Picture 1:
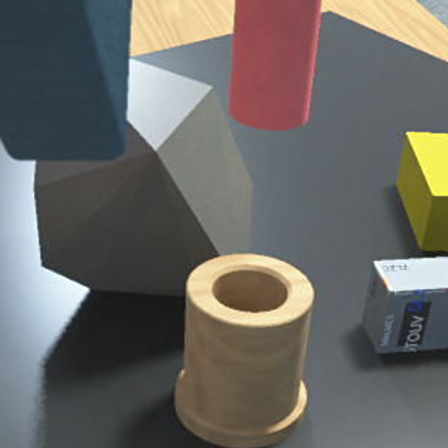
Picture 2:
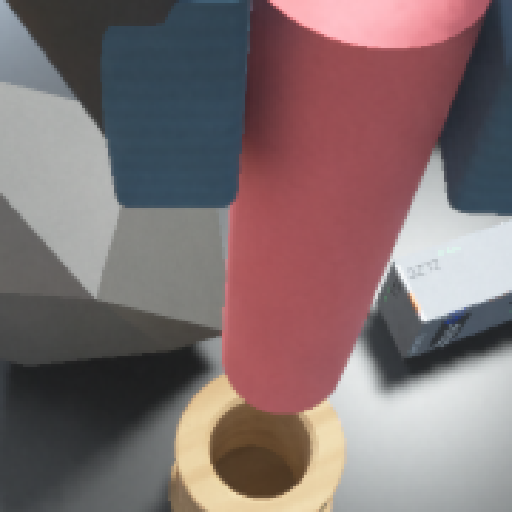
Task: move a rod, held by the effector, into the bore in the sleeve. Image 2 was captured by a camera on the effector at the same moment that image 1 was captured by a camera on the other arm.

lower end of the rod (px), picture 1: (268, 112)
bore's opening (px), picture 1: (250, 287)
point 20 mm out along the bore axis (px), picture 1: (256, 214)
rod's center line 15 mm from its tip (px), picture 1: (274, 41)
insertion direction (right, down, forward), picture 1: [-0.08, 0.75, 0.66]
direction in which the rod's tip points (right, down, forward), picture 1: [-0.08, 0.75, 0.66]
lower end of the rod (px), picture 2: (283, 355)
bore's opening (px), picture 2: (261, 447)
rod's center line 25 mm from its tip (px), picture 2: (301, 275)
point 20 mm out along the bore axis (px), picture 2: (268, 413)
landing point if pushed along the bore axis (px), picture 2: (263, 443)
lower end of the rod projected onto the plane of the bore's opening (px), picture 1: (252, 286)
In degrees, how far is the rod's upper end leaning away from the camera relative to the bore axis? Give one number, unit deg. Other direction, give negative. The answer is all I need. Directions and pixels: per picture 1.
0
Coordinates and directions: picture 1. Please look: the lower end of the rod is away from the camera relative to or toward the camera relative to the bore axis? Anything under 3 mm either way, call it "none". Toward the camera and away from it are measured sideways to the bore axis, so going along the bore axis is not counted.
none
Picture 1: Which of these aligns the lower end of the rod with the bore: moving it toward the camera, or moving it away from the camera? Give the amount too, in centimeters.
0.1 cm toward
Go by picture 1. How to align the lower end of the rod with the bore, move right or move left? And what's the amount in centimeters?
0.0 cm
